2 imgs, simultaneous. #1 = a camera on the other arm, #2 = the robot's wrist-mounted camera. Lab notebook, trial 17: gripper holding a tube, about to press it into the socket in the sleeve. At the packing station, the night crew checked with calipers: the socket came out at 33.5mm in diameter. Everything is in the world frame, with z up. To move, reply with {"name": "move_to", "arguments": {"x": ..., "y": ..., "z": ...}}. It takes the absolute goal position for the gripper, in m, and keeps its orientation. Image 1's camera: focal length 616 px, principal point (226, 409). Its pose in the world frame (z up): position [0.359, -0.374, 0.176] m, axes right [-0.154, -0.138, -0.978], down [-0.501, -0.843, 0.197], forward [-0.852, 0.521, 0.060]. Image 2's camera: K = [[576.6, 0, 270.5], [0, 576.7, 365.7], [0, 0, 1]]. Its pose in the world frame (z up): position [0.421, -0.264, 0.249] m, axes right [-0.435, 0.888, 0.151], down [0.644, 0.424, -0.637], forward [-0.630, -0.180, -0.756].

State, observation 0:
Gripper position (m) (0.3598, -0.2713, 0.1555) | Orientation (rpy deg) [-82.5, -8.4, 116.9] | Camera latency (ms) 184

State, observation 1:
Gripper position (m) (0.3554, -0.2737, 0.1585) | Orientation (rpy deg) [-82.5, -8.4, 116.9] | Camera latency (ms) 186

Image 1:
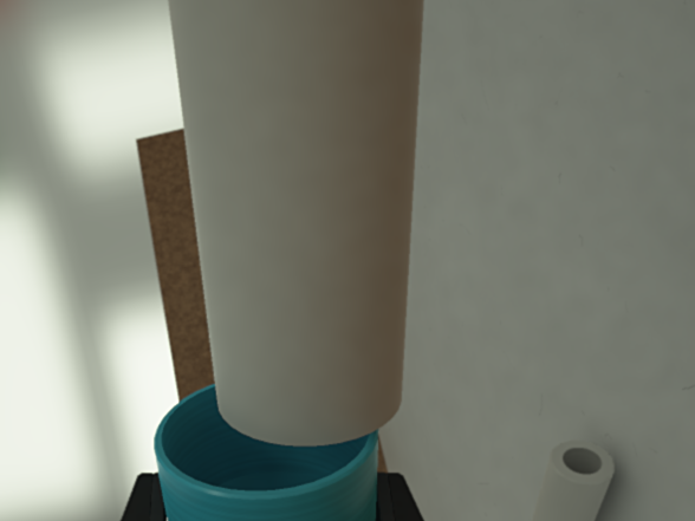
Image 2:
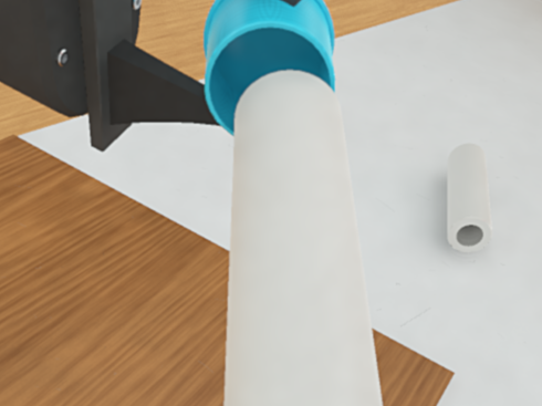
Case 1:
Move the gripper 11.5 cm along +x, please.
{"name": "move_to", "arguments": {"x": 0.4704, "y": -0.2737, "z": 0.1585}}
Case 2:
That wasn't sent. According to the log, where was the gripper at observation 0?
(0.3598, -0.2713, 0.1555)
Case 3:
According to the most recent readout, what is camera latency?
186 ms
